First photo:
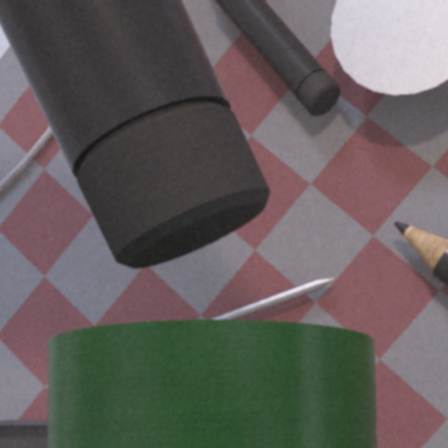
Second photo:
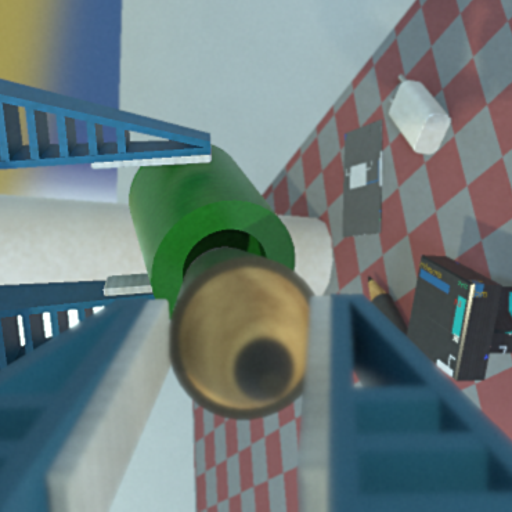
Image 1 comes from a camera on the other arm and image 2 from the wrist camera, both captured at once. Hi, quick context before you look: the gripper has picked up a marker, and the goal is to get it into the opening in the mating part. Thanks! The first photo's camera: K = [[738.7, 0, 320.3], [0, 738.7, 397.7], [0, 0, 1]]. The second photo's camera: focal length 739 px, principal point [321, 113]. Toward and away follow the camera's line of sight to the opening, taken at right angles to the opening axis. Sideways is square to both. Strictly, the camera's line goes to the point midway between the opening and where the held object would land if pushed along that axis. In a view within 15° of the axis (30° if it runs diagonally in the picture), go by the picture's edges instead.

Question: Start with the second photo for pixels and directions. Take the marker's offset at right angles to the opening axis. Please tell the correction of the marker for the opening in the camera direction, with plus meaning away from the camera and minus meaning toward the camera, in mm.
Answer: +2 mm
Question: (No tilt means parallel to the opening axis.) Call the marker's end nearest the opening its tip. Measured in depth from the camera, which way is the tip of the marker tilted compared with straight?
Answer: Away from the camera
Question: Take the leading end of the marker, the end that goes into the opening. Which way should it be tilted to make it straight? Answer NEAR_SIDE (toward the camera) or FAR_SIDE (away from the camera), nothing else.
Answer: NEAR_SIDE
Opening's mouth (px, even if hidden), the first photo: [216, 346]
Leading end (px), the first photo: [198, 236]
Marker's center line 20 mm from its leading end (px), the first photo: [108, 47]
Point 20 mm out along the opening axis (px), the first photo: [213, 155]
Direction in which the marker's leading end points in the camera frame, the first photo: [0.42, 0.90, 0.09]
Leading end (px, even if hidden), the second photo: [223, 288]
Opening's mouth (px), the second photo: [225, 269]
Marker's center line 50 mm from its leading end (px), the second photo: [236, 313]
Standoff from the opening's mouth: 11 mm
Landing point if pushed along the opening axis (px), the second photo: [213, 266]
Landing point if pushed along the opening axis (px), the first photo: [199, 342]
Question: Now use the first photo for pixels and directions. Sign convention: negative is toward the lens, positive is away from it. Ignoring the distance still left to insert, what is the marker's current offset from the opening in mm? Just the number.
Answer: -2
